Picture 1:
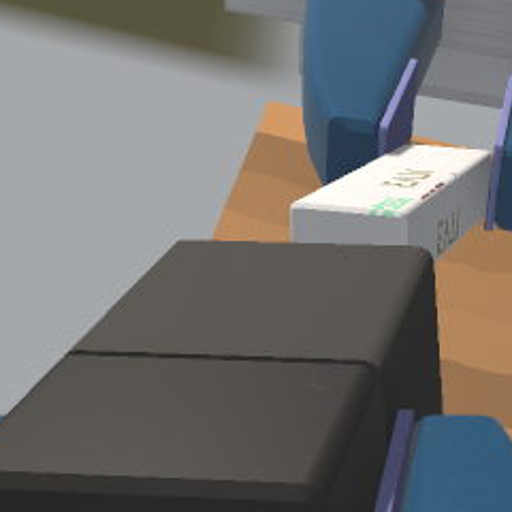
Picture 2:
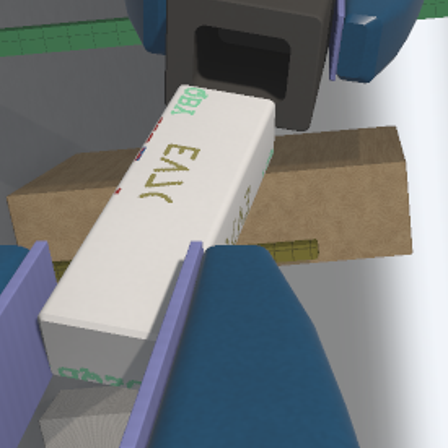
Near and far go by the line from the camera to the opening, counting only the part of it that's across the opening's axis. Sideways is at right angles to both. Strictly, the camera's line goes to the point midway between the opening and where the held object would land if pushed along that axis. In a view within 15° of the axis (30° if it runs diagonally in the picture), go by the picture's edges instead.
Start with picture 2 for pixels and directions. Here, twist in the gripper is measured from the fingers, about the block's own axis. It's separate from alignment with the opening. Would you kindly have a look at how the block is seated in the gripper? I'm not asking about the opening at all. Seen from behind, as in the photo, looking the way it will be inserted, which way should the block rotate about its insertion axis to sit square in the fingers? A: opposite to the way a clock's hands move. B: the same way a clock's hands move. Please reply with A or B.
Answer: A
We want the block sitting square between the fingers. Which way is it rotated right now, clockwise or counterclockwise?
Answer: Right now it's rotated clockwise, by 6°.
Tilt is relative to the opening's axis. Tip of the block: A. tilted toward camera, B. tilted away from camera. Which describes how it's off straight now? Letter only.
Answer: A
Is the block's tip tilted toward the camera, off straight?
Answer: Yes.
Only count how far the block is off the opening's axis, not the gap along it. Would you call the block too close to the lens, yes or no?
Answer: Yes
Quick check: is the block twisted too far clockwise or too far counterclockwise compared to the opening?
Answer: counterclockwise
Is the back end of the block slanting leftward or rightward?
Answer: It slants leftward.
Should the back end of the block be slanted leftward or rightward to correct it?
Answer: It should be slanted rightward.
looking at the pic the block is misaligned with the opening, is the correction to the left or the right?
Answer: to the left
